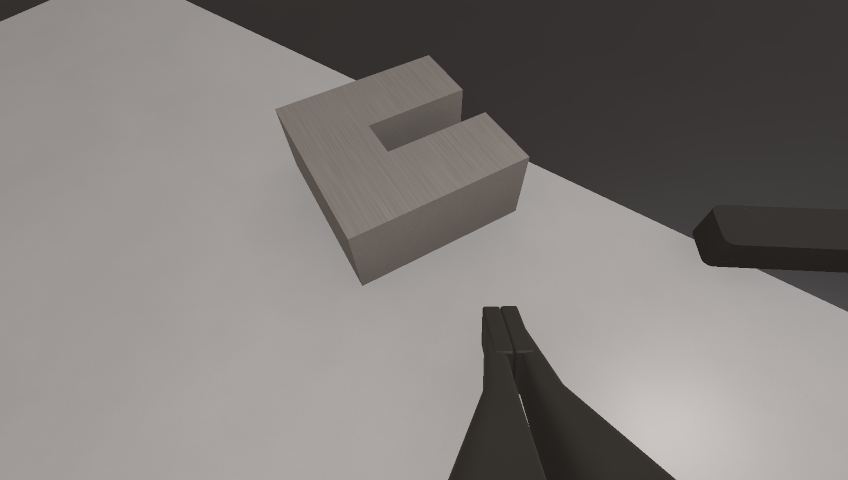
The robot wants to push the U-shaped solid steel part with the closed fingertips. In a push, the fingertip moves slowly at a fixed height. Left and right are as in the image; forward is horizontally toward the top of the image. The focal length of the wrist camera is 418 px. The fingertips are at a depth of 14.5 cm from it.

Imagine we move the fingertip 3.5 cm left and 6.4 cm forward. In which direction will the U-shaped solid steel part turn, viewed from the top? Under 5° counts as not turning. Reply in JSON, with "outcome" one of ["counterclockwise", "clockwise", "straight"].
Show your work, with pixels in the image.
The push goes from (498, 325) to (403, 187).
In the image, it goes mostly up.
The center of mass is at (393, 163). Projected to the push's height, it's at (394, 175).
The push's line passes through the center of mass.
Pushing up, through the center of mass, slides it with almost no turn.
Answer: {"outcome": "straight"}
